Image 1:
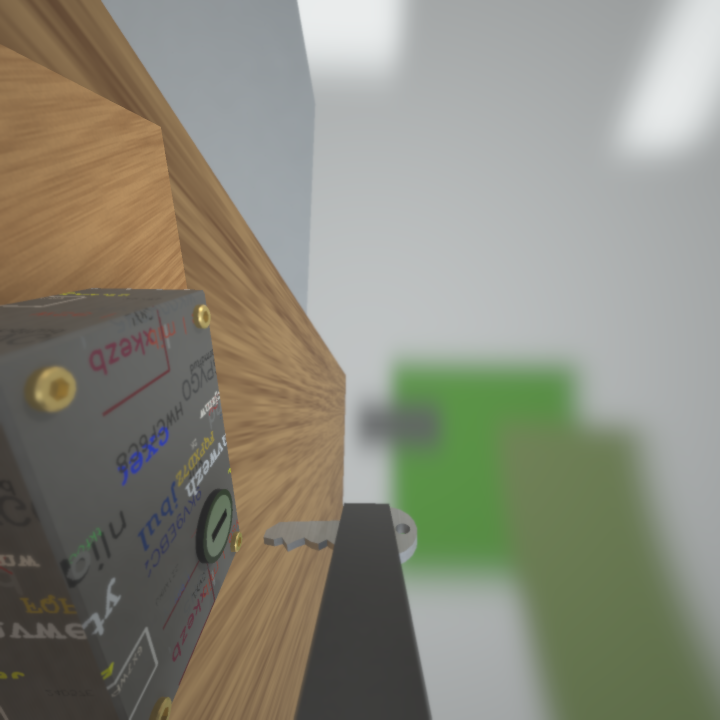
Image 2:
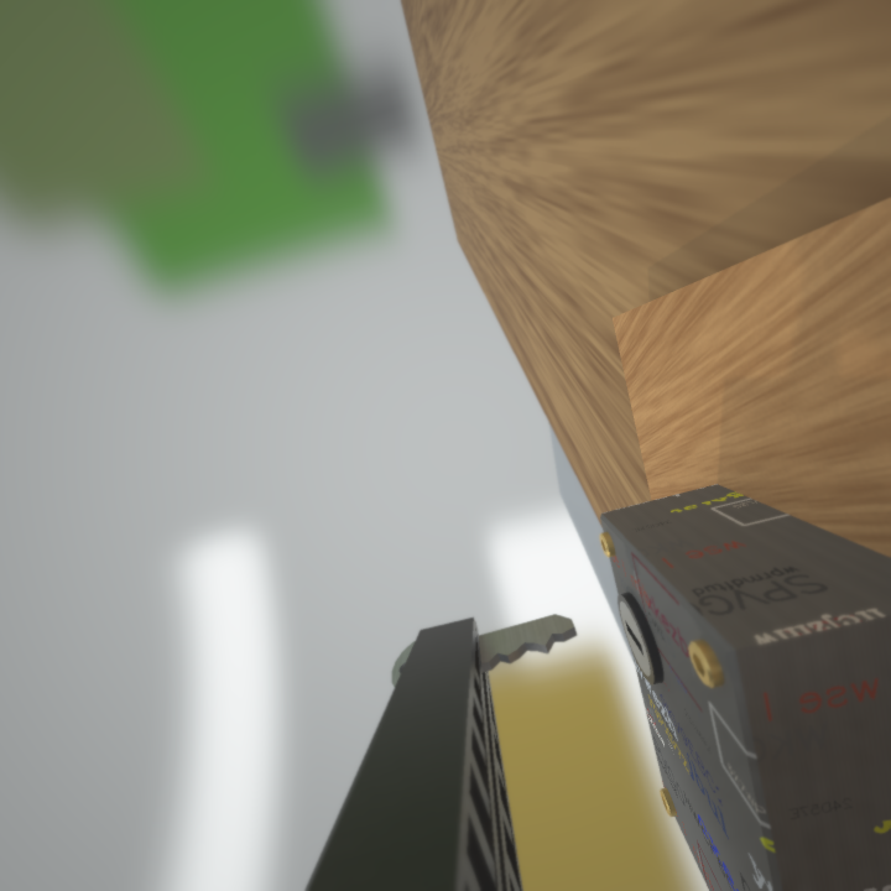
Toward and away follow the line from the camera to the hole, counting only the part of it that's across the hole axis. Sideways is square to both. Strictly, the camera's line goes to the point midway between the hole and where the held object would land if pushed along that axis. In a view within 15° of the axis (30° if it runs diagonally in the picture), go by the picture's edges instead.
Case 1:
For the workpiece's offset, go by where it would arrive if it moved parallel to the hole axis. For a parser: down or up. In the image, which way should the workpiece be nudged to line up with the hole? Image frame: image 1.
up

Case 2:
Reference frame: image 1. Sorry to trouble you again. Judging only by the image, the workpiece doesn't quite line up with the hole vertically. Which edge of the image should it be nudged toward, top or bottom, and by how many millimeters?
Top, 2.8 mm

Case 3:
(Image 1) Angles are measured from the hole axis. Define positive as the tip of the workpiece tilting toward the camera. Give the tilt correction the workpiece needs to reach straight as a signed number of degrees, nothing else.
2

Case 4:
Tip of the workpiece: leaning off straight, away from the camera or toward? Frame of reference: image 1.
Away

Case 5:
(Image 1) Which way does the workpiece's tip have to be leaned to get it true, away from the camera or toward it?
Toward

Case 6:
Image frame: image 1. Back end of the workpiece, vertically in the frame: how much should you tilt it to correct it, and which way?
2°, down

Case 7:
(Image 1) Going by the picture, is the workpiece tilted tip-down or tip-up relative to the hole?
tip-down

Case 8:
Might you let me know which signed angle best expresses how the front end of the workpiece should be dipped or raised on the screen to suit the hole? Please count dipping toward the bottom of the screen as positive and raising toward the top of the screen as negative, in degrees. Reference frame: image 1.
-2°

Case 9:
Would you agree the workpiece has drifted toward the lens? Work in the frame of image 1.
No

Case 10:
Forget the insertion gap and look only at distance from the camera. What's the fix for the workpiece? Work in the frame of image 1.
Move it toward the camera.

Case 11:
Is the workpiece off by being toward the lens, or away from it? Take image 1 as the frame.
Away from the lens, 4.1 mm.
